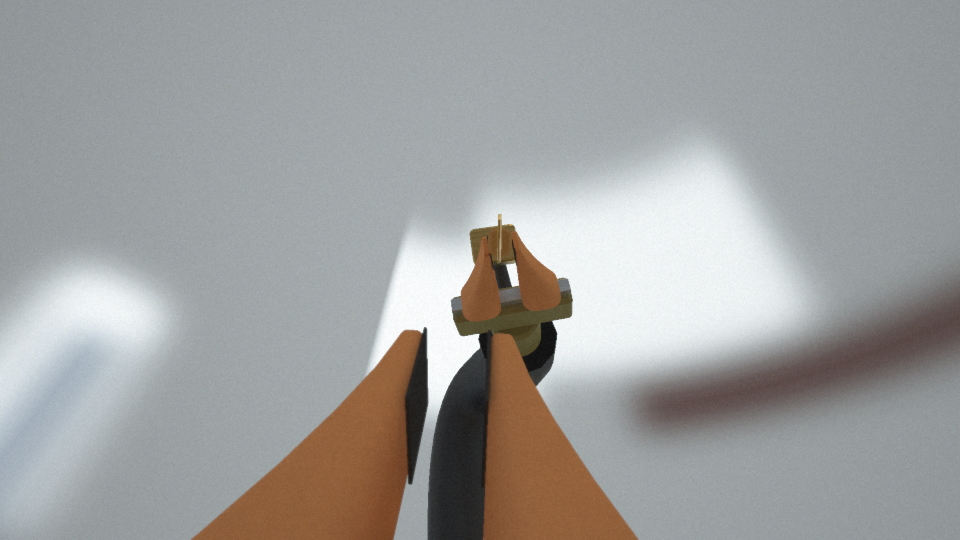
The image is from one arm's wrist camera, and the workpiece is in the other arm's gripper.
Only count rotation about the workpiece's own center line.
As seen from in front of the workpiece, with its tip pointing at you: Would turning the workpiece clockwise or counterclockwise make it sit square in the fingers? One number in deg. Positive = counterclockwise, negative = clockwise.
11.8
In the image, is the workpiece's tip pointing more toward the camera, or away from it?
Toward
